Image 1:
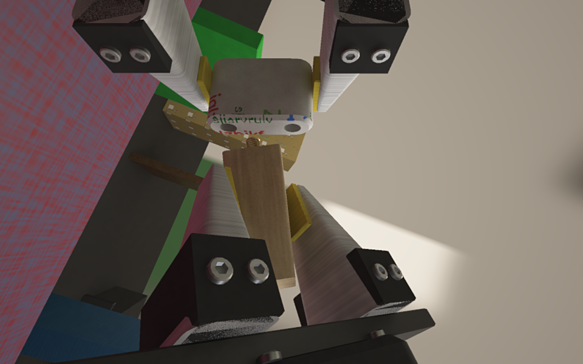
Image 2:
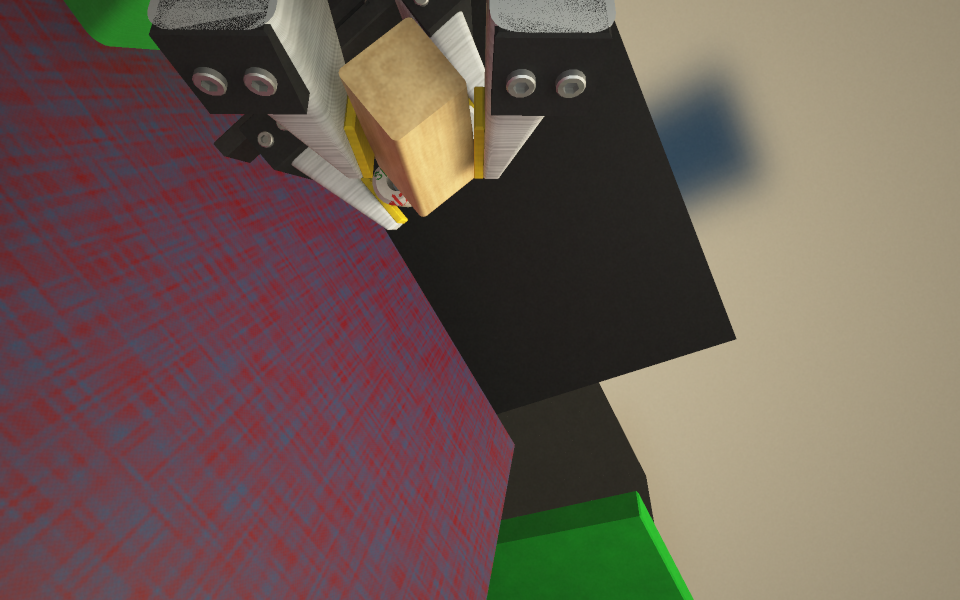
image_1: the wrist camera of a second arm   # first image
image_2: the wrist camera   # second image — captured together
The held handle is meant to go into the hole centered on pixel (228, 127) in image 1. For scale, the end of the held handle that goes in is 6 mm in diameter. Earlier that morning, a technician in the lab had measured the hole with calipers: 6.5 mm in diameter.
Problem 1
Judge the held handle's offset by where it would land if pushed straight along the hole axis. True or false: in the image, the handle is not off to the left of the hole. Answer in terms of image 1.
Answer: True
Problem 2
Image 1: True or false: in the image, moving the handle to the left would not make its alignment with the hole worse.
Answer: True
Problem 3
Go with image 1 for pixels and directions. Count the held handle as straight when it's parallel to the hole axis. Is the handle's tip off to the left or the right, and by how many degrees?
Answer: The left, 7°
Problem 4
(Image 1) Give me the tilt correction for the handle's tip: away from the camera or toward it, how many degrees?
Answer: Toward the camera, 13°
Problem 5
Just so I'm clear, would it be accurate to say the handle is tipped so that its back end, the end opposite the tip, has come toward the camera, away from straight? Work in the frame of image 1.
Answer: Yes
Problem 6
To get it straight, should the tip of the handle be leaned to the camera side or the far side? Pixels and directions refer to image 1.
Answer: Lean it 13° to the camera side.
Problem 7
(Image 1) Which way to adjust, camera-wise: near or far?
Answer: Near.
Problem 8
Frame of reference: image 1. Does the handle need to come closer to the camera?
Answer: Yes.
